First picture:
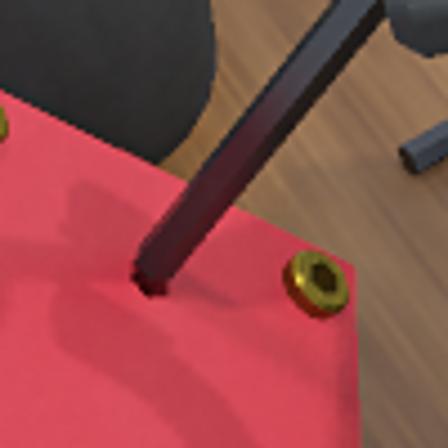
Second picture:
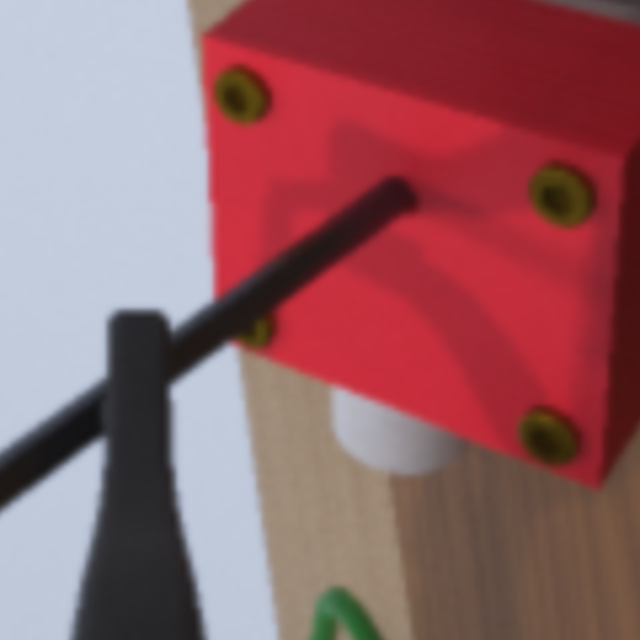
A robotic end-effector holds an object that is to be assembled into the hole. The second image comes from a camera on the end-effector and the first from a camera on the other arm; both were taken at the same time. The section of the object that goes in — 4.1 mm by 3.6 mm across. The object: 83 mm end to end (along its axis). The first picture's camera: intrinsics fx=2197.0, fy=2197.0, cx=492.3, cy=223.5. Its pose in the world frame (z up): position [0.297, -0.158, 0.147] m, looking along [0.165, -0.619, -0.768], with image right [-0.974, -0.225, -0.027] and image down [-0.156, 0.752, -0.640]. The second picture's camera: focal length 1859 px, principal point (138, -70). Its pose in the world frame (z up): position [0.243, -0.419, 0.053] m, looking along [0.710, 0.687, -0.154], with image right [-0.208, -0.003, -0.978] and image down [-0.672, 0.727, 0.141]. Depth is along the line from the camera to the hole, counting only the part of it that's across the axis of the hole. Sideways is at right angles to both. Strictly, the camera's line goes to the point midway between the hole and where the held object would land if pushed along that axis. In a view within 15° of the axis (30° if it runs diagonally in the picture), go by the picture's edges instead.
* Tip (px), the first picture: (153, 265)
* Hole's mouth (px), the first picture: (149, 279)
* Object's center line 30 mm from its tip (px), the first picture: (329, 45)
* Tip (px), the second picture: (401, 191)
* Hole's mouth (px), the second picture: (402, 199)
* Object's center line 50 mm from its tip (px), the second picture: (60, 438)
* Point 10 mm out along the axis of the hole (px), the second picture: (356, 249)
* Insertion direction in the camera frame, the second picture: [0.57, -0.40, 0.72]
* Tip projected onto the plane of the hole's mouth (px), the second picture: (403, 189)
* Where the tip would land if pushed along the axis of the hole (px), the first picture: (150, 267)
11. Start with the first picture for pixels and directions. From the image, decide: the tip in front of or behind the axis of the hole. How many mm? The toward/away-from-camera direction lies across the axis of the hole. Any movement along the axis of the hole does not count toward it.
Behind, 1.1 mm
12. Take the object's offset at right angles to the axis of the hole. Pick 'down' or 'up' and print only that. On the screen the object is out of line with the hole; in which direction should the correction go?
down
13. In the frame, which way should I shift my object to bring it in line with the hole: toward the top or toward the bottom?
bottom
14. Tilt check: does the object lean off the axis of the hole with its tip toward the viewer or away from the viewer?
Away
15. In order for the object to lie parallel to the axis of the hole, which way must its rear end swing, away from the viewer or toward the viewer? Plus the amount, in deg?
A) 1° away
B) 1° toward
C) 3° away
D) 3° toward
C
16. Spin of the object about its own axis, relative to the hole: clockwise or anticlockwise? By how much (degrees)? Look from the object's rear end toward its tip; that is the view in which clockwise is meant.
Hard to tell from this view: probably between 26° clockwise and 8° anticlockwise. A closer look or another angle would help.
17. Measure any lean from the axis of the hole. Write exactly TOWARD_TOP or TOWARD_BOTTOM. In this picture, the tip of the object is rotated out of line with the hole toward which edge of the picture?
TOWARD_BOTTOM
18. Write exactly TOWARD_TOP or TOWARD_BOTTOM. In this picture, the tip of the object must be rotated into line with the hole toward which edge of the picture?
TOWARD_TOP
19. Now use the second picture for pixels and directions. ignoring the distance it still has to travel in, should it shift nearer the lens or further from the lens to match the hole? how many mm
further from the lens, 1.1 mm
